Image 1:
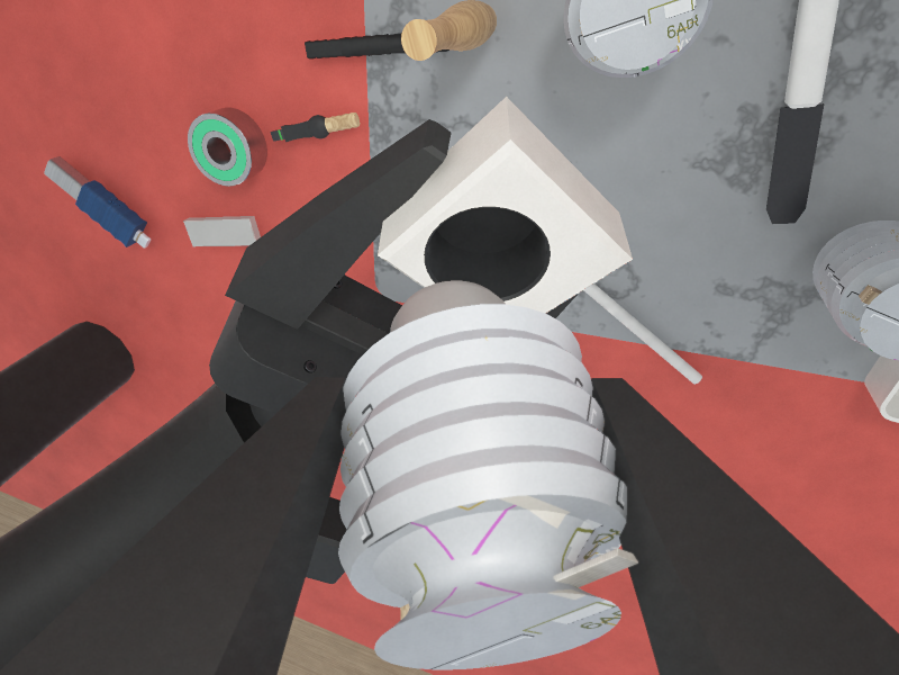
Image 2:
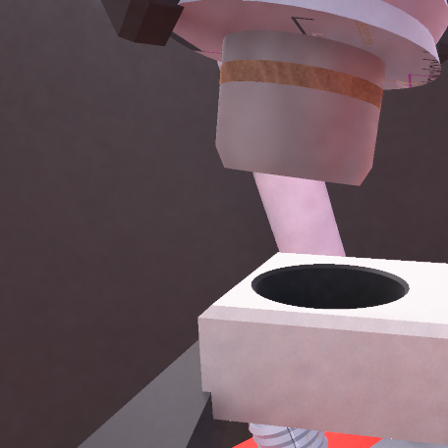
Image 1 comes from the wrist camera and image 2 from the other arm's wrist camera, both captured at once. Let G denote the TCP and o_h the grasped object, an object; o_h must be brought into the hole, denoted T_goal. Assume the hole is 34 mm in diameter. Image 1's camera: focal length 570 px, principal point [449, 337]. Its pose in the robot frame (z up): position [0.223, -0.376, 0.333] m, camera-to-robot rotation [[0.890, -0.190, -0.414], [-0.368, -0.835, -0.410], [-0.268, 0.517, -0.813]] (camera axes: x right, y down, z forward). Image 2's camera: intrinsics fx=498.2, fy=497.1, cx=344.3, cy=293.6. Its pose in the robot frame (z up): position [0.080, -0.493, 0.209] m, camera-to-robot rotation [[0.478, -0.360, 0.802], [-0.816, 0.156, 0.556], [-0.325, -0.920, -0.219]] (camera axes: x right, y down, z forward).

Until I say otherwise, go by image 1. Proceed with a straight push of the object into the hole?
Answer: Not yet. Swing the object's back end 8 degrees left, pivoting on its tip. Move the object 10 mm right. Then slide it straight in.
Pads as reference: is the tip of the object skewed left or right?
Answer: Left
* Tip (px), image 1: [450, 320]
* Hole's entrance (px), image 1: [486, 259]
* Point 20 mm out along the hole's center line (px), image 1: [488, 309]
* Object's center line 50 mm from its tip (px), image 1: [478, 501]
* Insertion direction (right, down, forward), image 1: [0.02, -0.75, 0.66]
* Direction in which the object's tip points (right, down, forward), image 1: [-0.11, -0.74, 0.67]
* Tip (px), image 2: [293, 176]
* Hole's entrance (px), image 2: [330, 283]
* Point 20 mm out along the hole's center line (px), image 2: [332, 194]
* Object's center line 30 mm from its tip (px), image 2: [310, 15]
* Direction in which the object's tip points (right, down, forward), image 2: [-0.13, 0.97, 0.22]
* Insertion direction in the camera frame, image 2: [-0.03, 0.95, 0.31]
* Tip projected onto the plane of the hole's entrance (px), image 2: [293, 289]
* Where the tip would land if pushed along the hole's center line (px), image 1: [452, 258]
